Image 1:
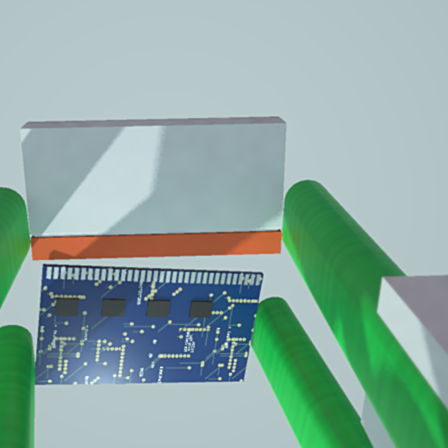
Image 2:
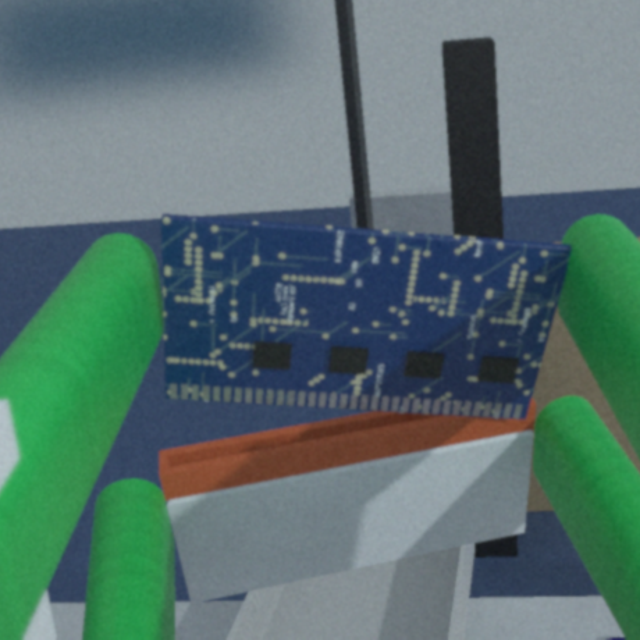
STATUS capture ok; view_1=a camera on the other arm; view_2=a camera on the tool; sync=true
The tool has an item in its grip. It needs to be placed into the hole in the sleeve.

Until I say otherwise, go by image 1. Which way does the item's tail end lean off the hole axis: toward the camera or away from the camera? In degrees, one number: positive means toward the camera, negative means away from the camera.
1
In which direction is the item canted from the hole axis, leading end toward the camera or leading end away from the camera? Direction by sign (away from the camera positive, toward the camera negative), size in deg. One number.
1
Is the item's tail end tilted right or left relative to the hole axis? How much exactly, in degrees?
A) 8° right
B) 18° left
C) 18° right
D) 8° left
D
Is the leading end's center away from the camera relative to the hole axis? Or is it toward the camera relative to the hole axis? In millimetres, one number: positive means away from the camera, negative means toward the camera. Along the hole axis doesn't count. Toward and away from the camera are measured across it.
0.2
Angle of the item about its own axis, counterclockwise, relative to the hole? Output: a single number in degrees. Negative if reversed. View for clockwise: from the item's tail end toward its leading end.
-11
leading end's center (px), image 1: x=158, y=268
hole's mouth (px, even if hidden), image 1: x=157, y=253
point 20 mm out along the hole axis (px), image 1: x=158, y=312
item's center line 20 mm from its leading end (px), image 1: x=150, y=327
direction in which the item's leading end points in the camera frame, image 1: [0.13, -0.96, -0.25]
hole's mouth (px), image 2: x=351, y=427
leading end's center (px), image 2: x=348, y=407
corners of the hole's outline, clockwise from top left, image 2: x=169, y=455, x=518, y=390, x=524, y=400, x=169, y=466
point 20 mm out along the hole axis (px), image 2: x=345, y=348
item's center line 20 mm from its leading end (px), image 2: x=359, y=325
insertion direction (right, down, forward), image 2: [0.04, 0.84, 0.54]
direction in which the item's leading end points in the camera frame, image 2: [-0.11, 0.84, 0.53]
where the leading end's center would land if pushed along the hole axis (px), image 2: x=350, y=426
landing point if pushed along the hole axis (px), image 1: x=158, y=252
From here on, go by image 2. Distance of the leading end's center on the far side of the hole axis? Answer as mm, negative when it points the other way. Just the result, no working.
0.2
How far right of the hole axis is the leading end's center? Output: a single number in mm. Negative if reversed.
-0.3
